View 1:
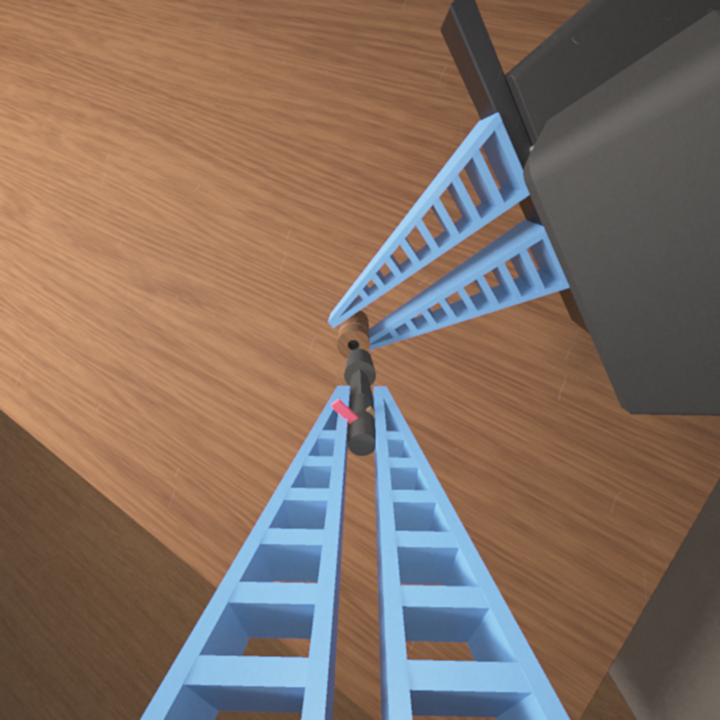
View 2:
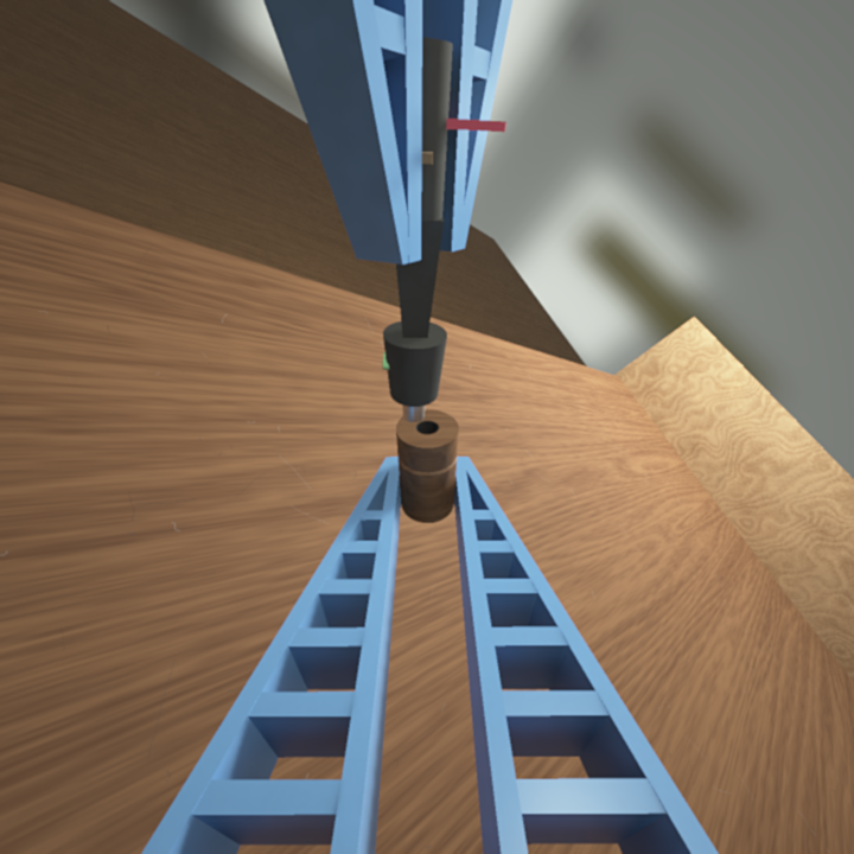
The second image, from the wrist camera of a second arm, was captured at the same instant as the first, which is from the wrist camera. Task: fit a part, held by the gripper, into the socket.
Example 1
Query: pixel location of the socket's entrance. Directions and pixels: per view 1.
[353, 345]

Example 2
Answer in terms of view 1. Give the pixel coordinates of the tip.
[359, 353]

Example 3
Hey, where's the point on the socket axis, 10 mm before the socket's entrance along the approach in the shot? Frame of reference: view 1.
[353, 356]

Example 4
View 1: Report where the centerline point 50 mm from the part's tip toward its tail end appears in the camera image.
[361, 431]

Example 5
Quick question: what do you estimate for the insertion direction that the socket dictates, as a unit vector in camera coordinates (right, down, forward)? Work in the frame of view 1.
[0.00, -0.50, 0.86]

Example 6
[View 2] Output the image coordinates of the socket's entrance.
[427, 427]

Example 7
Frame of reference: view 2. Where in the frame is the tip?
[413, 415]

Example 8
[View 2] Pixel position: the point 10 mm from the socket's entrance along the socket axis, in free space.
[427, 389]

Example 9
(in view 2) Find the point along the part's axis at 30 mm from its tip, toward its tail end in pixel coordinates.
[416, 271]

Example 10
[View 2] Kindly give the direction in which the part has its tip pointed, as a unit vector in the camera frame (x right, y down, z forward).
[-0.04, 0.76, 0.65]

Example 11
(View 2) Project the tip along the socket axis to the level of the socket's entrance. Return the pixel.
[414, 429]

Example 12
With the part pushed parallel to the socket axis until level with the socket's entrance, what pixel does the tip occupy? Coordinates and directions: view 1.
[359, 349]

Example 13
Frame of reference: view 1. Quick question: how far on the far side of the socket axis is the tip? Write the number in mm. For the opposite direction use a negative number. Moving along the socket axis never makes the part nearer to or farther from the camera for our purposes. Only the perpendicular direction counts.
2

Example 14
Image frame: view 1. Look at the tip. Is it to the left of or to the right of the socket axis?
Right

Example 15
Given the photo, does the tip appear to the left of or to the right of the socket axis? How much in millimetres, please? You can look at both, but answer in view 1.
Right, 3 mm

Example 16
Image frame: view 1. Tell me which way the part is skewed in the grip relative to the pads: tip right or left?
Left

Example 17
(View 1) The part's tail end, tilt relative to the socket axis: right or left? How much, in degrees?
Right, 1°

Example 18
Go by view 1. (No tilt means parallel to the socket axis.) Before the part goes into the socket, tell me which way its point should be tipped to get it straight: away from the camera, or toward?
Toward

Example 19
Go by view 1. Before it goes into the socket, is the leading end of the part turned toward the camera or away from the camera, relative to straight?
away

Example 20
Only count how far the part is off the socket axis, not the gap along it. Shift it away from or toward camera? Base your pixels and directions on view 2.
Away

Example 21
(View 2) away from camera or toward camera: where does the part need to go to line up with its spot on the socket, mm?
away from camera, 1 mm
